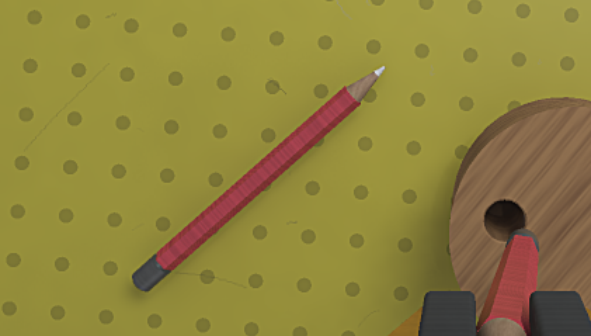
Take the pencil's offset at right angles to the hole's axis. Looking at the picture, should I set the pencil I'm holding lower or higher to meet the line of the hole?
lower
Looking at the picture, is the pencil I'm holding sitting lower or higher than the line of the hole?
higher
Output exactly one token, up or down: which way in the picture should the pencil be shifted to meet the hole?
down
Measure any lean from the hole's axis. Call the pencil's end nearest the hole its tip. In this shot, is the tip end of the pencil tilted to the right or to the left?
It's tilted to the right.
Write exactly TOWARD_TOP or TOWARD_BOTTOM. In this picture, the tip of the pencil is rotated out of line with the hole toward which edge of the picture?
TOWARD_BOTTOM
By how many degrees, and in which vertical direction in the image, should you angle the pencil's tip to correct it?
8° up
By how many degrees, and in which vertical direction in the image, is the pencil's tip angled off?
8° down
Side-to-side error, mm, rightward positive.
4.0 mm
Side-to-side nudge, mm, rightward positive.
-4.0 mm
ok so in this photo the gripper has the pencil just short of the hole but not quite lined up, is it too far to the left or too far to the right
too far to the right
